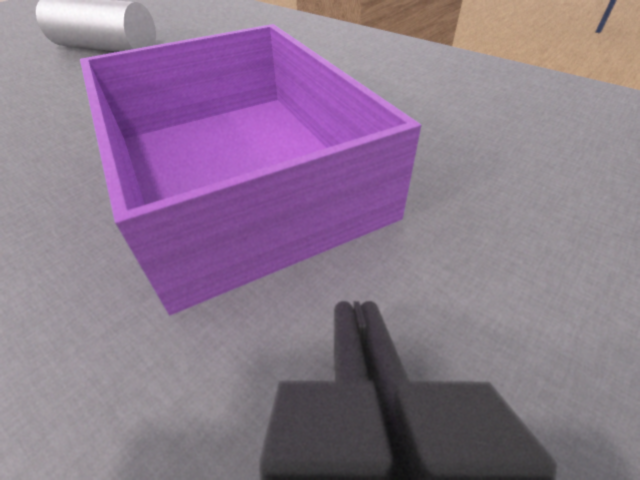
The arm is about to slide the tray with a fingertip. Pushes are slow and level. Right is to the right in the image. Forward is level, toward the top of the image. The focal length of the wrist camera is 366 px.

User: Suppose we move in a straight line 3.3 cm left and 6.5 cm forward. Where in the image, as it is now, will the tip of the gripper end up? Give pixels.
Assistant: (277, 211)

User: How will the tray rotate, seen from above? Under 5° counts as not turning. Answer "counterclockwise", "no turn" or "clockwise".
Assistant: no turn

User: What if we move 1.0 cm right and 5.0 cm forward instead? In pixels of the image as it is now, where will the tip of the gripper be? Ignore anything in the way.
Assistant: (370, 232)

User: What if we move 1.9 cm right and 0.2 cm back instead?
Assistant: (410, 337)
